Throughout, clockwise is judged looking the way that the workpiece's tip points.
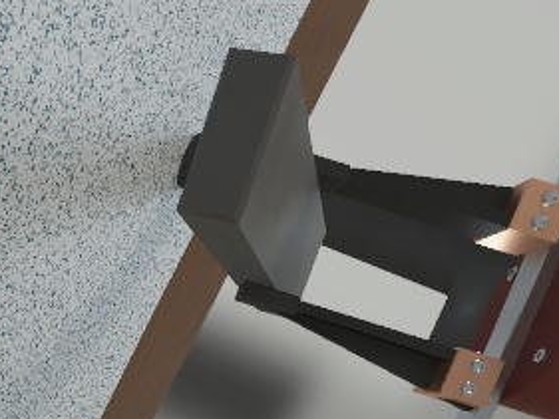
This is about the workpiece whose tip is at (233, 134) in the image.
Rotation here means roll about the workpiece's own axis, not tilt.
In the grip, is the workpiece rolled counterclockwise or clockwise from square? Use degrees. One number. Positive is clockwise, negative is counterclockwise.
0
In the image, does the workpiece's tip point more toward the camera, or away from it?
toward
